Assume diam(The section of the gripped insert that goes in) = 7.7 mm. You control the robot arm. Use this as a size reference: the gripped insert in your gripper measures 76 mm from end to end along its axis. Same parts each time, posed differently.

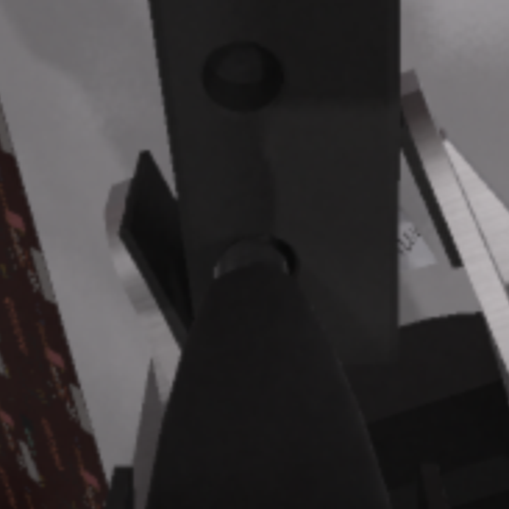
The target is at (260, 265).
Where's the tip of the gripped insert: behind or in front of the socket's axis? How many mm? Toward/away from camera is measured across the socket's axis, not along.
in front, 1.8 mm

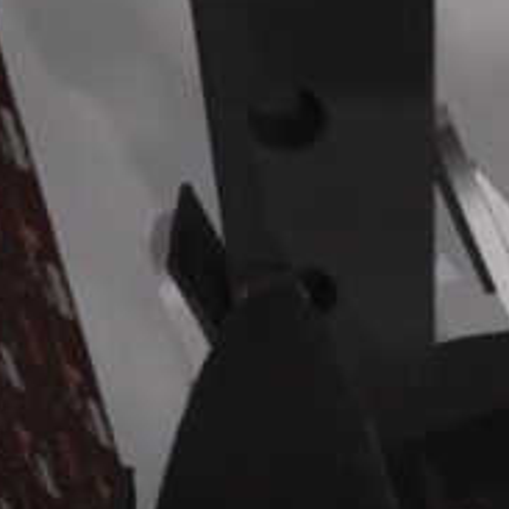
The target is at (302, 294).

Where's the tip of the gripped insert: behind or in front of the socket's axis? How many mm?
in front, 3.5 mm

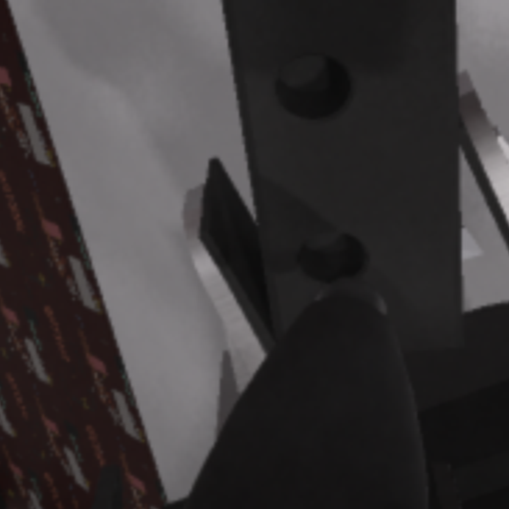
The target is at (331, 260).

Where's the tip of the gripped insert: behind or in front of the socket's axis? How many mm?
in front, 1.5 mm

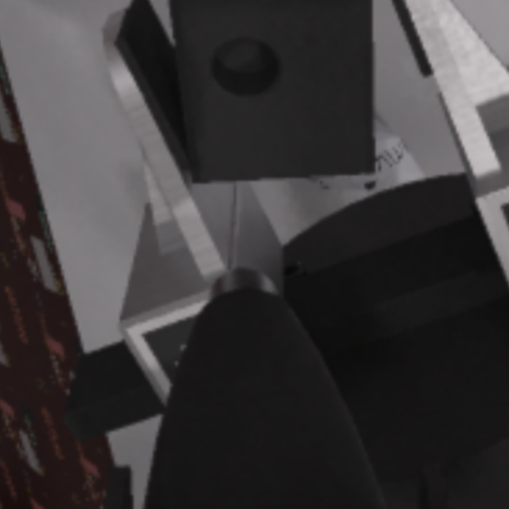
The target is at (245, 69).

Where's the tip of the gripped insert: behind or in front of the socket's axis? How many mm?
behind, 16.0 mm
